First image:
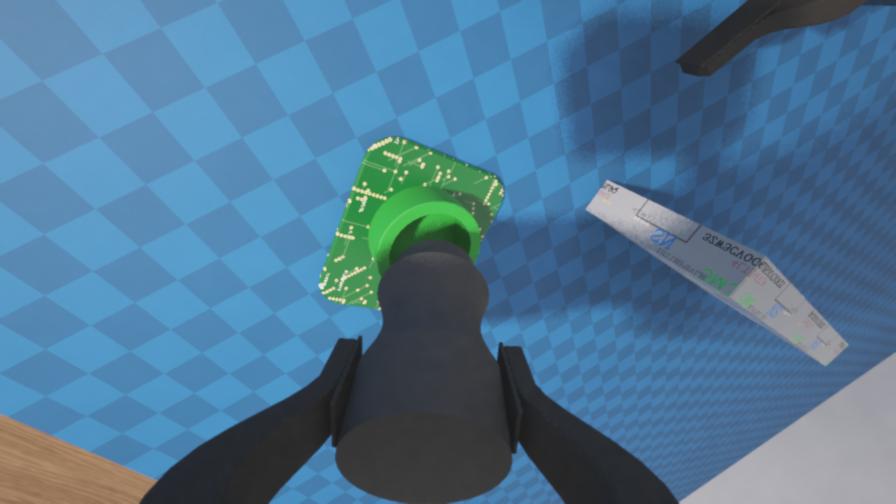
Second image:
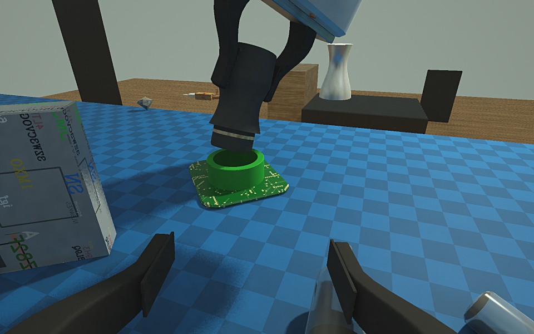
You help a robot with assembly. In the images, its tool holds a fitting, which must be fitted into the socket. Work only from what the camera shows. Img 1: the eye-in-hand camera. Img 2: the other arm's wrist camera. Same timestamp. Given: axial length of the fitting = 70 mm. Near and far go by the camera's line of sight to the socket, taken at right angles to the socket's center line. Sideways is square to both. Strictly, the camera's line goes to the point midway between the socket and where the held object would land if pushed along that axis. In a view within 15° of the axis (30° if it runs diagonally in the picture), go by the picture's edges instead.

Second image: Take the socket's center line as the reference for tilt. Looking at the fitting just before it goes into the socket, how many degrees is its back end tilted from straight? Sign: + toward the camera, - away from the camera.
-16°

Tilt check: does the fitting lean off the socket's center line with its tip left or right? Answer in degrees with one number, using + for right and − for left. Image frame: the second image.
-15

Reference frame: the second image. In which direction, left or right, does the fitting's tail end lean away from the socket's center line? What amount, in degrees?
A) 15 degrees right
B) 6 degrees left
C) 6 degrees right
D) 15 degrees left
A

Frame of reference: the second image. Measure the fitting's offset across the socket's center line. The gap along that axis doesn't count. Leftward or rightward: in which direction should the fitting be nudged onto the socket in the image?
Rightward

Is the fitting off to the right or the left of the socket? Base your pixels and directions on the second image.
It's off to the left.

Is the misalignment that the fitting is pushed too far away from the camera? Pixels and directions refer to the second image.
Yes

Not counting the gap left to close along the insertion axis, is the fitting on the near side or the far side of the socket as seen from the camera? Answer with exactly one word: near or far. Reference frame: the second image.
far
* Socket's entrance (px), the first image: (431, 253)
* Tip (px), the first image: (434, 272)
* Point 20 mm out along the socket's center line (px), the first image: (451, 282)
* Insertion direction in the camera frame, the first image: [-0.37, -0.49, 0.79]
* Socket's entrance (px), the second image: (235, 157)
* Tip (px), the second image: (230, 148)
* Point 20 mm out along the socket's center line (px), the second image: (233, 131)
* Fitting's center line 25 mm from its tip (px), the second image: (237, 114)
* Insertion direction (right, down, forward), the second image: [0.01, 0.90, 0.44]
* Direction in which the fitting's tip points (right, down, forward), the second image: [-0.21, 0.97, 0.15]
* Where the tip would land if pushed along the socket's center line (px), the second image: (231, 155)
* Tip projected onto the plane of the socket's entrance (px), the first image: (430, 264)
